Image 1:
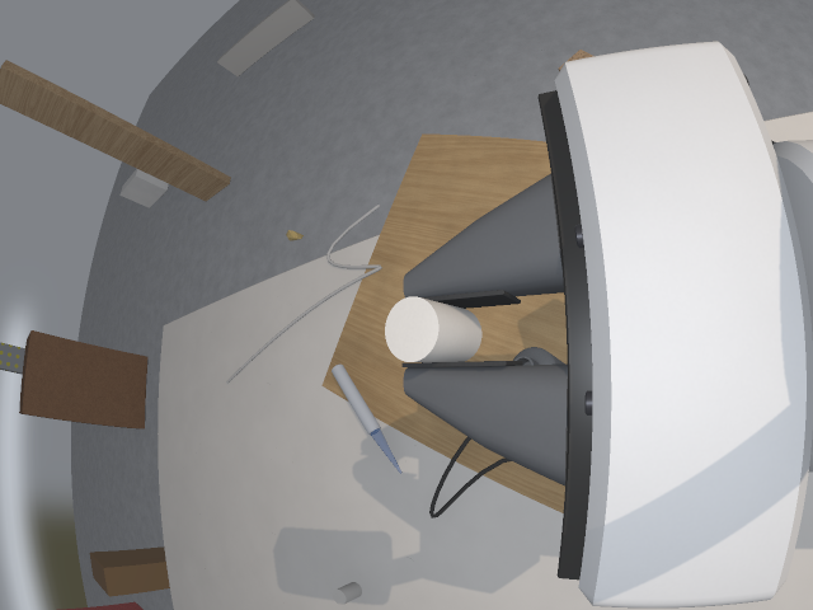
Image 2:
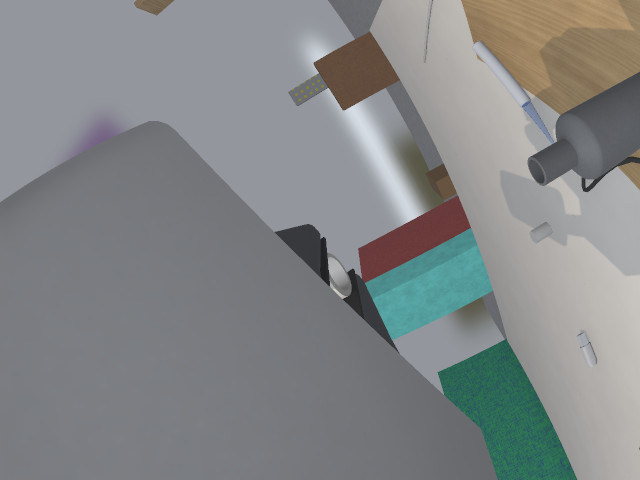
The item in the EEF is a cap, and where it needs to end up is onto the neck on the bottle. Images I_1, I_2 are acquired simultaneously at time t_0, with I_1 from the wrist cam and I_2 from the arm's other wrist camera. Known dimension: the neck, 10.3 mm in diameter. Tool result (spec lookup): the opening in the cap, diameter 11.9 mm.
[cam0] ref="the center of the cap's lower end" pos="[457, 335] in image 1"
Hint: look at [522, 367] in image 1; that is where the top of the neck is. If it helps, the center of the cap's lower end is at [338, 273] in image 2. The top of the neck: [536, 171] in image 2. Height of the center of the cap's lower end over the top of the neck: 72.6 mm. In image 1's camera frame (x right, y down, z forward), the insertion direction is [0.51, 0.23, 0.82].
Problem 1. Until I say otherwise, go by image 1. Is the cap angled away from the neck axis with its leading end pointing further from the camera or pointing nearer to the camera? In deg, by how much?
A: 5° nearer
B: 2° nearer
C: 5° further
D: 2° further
B
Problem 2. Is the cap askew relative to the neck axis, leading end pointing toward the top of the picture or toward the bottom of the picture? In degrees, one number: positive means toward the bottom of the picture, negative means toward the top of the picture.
-8
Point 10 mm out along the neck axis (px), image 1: [516, 364]
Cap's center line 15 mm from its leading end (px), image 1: [429, 331]
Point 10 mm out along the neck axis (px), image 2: [513, 185]
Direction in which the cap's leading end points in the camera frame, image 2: [0.79, -0.49, -0.38]
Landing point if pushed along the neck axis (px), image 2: [535, 167]
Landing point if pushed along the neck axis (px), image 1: [522, 363]
